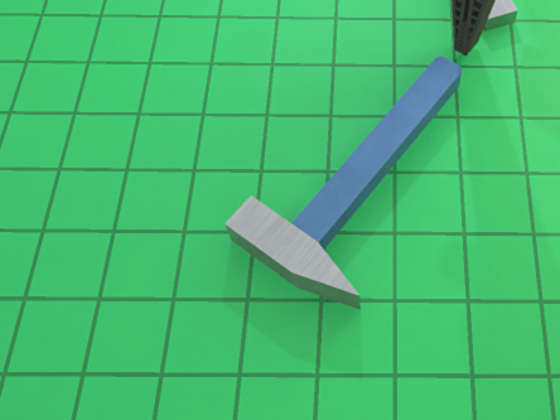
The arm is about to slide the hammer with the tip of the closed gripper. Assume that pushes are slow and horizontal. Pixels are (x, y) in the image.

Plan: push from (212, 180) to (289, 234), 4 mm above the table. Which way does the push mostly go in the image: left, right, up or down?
right

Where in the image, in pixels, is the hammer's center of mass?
(297, 239)

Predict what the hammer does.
It slides along with almost no turn.
